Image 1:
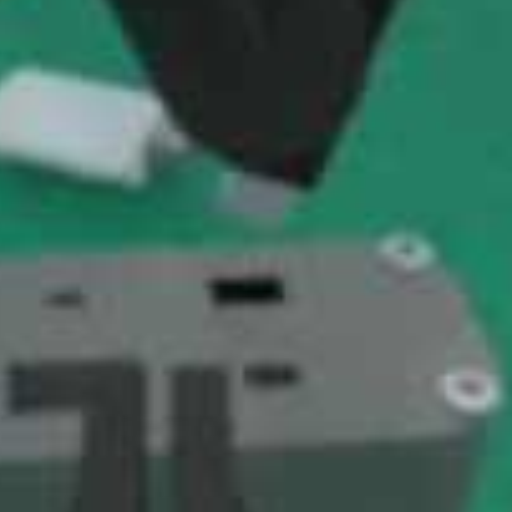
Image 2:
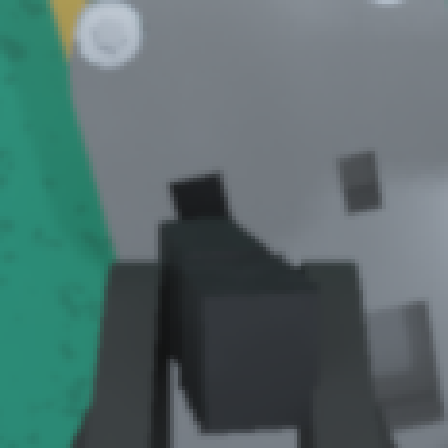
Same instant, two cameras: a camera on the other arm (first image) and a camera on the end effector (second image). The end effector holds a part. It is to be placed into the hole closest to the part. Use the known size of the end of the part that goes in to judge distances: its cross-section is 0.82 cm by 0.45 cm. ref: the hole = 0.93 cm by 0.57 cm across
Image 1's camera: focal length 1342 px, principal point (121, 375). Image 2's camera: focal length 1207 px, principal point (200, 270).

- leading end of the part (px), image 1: (252, 207)
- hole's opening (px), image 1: (247, 290)
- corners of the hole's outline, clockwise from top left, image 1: (208, 279), (280, 276), (288, 302), (214, 306)
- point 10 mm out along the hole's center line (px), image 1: (254, 224)
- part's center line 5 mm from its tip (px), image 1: (264, 176)
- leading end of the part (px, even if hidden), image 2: (187, 265)
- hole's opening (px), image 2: (204, 217)
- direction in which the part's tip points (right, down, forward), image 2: [-0.15, -0.18, 0.97]
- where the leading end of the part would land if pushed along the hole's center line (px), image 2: (186, 221)
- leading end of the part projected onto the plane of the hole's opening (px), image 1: (245, 281)

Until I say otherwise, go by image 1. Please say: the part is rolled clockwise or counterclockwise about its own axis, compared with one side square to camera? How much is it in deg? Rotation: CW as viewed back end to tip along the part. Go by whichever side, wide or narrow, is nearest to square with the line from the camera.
Can't tell exactly from this view: probably between 2.0° counterclockwise and 33.0° counterclockwise. A closer look or another angle would help.

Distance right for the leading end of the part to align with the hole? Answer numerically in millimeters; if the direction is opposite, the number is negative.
0

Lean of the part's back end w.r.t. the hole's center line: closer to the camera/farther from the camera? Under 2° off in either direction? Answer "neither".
closer

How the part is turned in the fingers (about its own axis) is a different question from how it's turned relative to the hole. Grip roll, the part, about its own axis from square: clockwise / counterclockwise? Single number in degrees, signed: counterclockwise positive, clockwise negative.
+1.1

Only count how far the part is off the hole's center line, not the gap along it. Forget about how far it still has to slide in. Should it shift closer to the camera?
Yes

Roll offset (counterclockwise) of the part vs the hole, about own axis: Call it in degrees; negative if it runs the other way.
-12.5

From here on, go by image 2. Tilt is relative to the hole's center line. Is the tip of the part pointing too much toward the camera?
No
